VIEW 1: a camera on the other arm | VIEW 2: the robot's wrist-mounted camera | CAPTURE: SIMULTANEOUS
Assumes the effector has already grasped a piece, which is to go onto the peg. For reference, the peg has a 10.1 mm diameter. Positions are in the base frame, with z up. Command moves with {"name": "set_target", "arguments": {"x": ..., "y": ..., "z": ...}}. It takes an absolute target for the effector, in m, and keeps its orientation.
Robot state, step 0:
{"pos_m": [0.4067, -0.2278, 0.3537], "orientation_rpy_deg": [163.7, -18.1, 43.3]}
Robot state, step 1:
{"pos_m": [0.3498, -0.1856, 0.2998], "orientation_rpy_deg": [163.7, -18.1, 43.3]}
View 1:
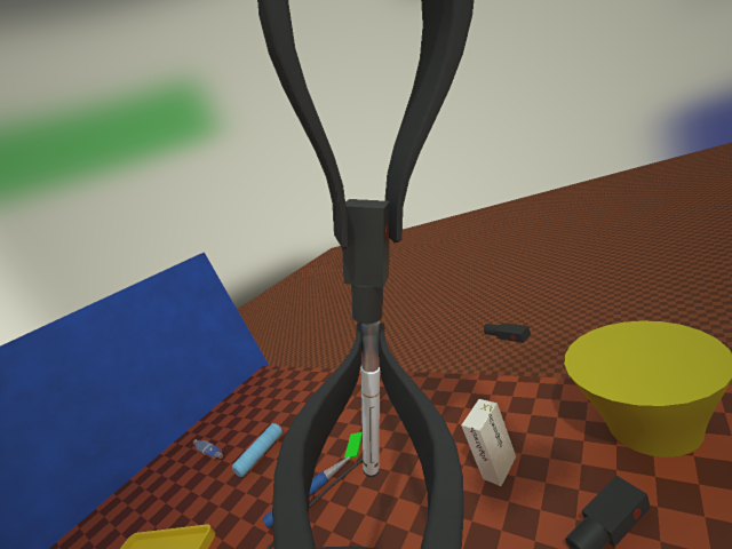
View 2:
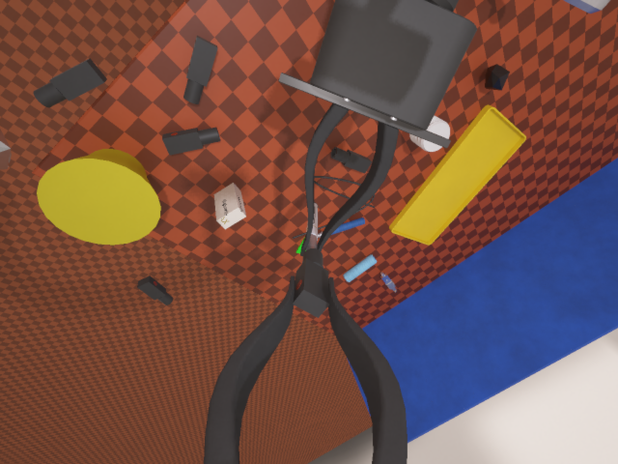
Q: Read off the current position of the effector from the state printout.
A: [0.3498, -0.1856, 0.2998]
